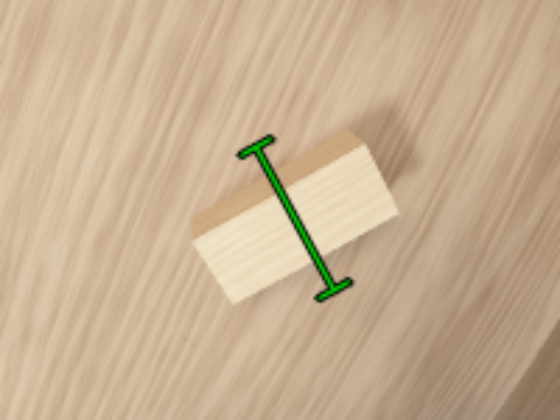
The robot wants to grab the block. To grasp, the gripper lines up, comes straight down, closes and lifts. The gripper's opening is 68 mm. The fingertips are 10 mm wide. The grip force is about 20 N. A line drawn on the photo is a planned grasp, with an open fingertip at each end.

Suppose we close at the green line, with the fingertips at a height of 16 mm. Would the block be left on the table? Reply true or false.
false
